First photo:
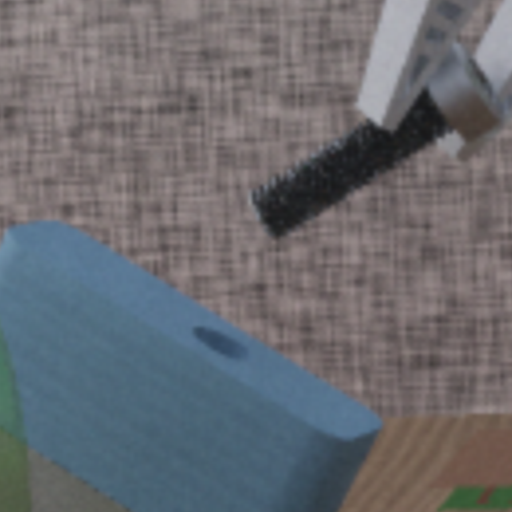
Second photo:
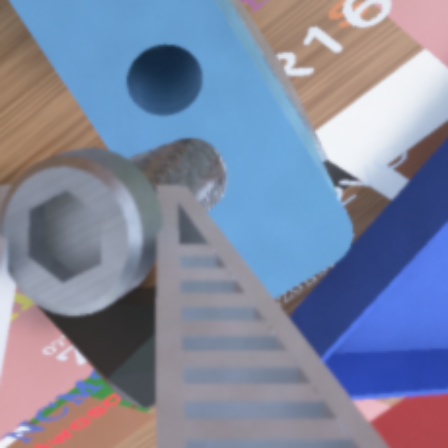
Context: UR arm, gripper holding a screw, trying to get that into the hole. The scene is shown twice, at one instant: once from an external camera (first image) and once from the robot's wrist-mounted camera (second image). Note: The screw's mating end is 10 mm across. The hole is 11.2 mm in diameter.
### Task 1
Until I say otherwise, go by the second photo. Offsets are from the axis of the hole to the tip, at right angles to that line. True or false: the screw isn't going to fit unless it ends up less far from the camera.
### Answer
True
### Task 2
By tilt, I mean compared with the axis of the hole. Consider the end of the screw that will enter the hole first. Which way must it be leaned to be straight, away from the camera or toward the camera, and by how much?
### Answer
Toward the camera, 25°
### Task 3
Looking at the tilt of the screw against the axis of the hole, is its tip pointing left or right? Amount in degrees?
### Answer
19° right
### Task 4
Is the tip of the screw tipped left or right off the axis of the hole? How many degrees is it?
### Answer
19° right
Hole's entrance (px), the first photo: [223, 344]
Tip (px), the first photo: [262, 218]
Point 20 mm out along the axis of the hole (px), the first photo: [275, 240]
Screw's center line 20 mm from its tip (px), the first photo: [364, 153]
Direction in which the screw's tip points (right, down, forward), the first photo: [-0.84, 0.50, 0.22]
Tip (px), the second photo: [192, 174]
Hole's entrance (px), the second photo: [164, 80]
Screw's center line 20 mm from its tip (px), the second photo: [141, 199]
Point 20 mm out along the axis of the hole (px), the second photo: [180, 141]
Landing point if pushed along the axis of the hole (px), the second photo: [174, 104]
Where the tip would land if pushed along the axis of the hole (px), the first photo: [205, 331]
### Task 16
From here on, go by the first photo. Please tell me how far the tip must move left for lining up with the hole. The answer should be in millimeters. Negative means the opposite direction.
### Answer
-4
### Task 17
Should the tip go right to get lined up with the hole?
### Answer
Yes
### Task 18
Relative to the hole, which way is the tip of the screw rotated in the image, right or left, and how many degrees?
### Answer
Left, 31 degrees
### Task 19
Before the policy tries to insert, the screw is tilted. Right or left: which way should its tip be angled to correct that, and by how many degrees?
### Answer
Right, 31 degrees
